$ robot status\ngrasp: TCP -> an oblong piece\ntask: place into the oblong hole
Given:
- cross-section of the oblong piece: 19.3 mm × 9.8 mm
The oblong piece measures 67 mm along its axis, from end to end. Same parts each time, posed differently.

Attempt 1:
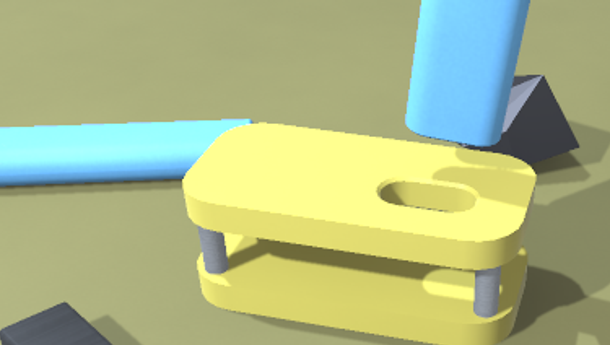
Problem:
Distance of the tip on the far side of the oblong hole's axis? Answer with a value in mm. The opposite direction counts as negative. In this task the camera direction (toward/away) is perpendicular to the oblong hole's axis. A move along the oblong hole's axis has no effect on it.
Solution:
8.4

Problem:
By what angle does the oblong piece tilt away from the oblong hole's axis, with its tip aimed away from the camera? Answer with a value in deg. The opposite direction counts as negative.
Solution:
2

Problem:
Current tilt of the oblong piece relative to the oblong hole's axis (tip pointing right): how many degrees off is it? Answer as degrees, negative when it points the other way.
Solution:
-7
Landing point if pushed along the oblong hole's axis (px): [451, 173]

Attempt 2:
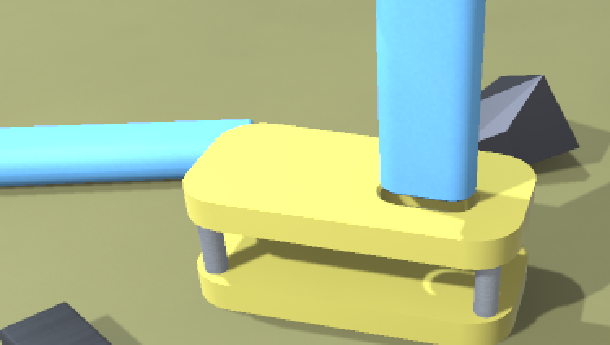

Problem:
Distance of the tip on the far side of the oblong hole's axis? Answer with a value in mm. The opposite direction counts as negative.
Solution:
0.0

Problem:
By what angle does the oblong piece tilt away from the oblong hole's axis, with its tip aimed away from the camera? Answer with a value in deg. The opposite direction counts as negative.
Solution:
0

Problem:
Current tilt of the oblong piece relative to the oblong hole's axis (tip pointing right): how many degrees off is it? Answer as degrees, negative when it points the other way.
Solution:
0
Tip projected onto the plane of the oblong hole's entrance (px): [427, 193]

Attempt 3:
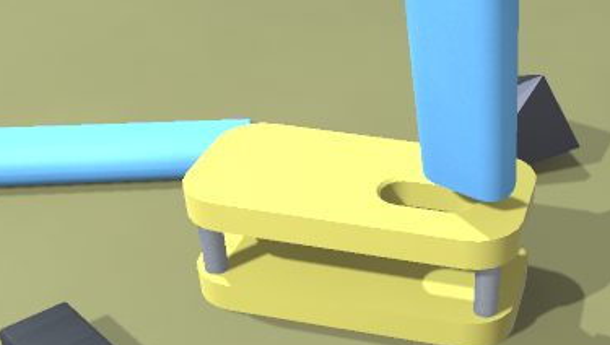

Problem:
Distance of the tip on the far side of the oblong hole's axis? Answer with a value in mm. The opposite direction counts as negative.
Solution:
-1.0

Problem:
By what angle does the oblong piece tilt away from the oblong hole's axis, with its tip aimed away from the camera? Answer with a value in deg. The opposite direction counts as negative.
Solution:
18

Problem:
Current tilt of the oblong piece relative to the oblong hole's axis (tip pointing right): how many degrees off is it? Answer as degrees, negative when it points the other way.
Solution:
4
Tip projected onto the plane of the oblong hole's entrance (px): [468, 197]

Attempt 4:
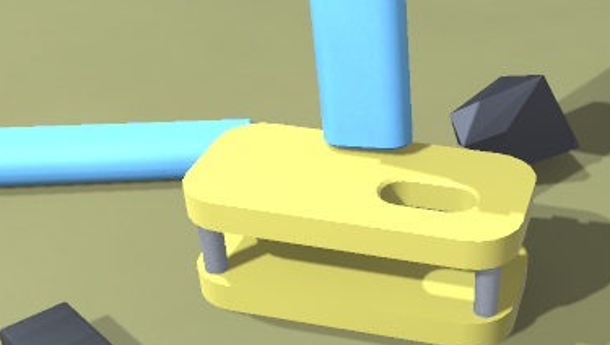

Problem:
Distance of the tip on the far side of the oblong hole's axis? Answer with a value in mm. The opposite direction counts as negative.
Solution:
19.8

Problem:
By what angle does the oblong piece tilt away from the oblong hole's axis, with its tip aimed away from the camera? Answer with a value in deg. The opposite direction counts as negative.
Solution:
-8

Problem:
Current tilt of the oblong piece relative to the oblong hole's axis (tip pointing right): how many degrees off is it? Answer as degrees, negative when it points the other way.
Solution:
3
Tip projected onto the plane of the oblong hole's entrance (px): [368, 146]

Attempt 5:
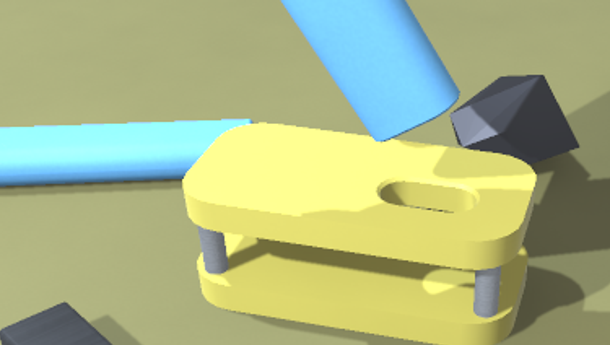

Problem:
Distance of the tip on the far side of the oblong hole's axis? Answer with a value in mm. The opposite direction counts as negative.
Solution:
-1.6

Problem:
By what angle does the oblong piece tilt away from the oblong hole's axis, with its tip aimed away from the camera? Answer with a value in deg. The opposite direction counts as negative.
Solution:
-6

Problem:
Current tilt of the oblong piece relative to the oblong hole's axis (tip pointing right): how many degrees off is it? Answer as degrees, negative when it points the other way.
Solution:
32
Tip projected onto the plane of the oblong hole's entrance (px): [417, 197]

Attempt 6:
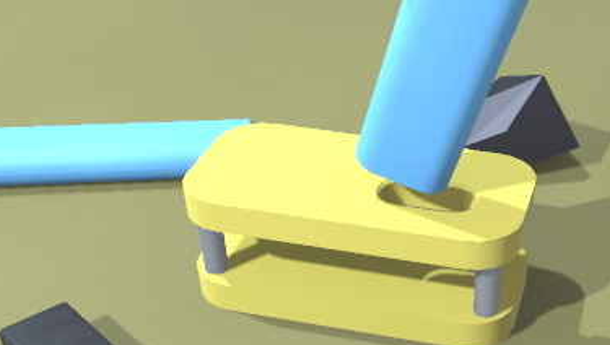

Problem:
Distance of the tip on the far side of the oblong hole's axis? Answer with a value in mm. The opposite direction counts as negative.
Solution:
1.4

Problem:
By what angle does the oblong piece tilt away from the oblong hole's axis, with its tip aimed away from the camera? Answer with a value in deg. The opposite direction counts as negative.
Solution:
15

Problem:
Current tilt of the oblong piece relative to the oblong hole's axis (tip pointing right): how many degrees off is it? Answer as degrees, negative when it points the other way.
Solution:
-16
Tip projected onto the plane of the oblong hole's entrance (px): [402, 190]

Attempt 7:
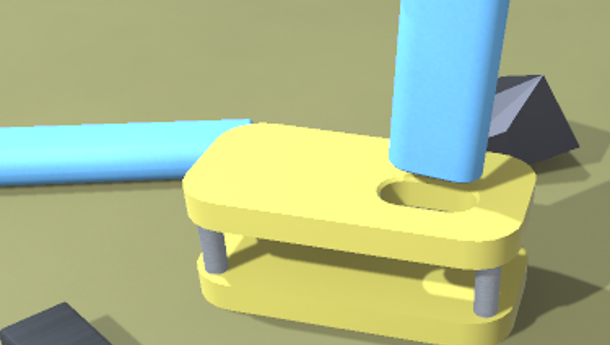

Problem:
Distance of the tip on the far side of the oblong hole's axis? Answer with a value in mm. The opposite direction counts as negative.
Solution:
4.7

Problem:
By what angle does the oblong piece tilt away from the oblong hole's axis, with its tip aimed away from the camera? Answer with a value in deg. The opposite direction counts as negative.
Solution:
1

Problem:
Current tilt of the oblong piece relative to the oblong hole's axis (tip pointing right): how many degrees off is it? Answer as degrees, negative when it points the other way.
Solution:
-5
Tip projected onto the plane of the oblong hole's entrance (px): [435, 182]
